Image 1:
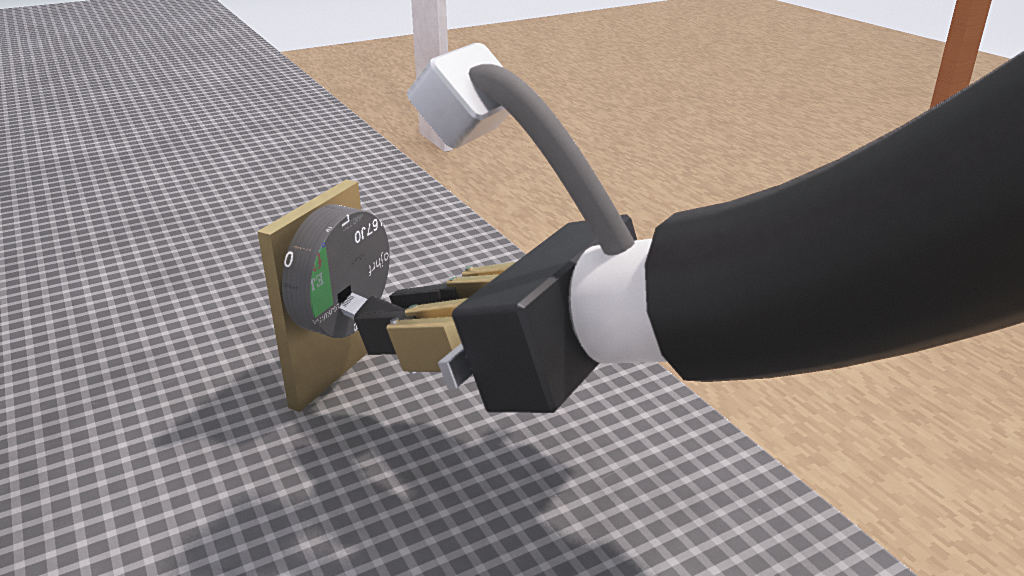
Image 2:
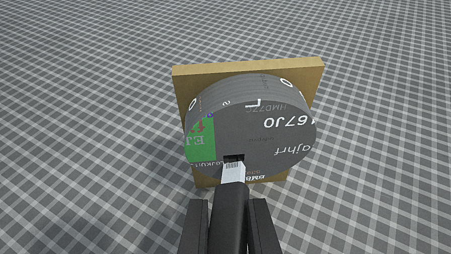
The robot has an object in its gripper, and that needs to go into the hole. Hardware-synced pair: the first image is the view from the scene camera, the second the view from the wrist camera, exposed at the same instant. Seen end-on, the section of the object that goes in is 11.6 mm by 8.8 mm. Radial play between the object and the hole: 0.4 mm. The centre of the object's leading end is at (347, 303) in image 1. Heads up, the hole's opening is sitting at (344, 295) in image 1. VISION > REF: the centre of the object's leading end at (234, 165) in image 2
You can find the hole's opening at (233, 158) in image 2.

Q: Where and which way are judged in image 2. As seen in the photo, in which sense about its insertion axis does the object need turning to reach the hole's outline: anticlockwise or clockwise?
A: clockwise
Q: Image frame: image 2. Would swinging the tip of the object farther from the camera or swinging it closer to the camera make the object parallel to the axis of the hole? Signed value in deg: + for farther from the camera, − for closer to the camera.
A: -2
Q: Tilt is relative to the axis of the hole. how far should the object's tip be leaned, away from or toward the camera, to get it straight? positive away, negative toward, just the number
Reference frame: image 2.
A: -2°
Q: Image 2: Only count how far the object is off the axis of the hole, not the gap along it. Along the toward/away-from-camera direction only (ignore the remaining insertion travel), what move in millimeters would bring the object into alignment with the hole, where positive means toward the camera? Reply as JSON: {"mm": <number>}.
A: {"mm": 5}
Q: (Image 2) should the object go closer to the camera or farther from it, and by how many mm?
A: closer to the camera, 5 mm
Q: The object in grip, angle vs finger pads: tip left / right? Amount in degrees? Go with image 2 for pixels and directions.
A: 7 degrees right
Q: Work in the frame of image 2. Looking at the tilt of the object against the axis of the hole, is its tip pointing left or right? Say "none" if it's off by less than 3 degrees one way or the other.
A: Right
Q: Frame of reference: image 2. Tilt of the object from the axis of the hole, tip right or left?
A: Right
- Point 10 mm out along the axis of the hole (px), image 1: (359, 299)
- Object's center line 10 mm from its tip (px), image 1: (359, 308)
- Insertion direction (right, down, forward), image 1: [-0.89, -0.22, 0.39]
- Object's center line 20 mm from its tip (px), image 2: (231, 196)
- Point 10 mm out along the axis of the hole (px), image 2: (235, 173)
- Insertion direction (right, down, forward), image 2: [-0.09, -0.75, 0.66]
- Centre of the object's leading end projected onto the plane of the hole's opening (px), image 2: (234, 163)
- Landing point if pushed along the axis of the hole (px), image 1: (345, 302)
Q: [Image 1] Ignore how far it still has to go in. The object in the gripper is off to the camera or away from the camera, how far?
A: Away from the camera, 3 mm.
